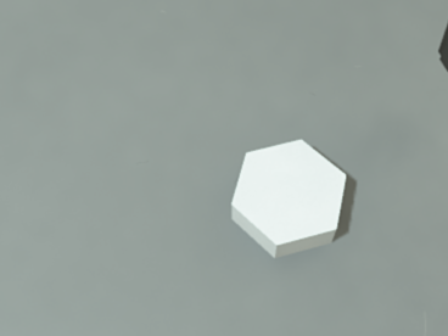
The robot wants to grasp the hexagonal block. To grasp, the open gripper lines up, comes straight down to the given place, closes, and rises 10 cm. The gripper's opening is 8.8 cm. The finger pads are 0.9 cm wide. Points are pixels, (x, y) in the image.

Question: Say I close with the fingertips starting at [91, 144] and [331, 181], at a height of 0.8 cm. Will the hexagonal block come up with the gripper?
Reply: No
